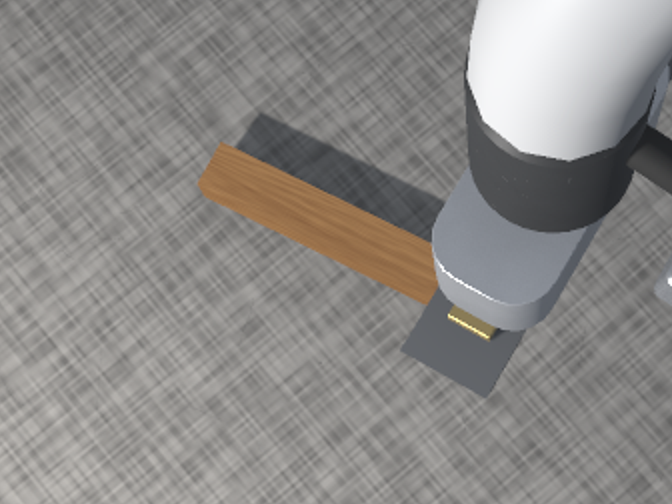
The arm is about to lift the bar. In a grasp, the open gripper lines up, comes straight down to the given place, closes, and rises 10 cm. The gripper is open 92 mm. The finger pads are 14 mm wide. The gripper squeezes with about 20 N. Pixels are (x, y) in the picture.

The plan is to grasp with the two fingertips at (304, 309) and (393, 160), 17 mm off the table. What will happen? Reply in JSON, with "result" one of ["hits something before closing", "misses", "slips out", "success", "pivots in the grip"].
{"result": "success"}
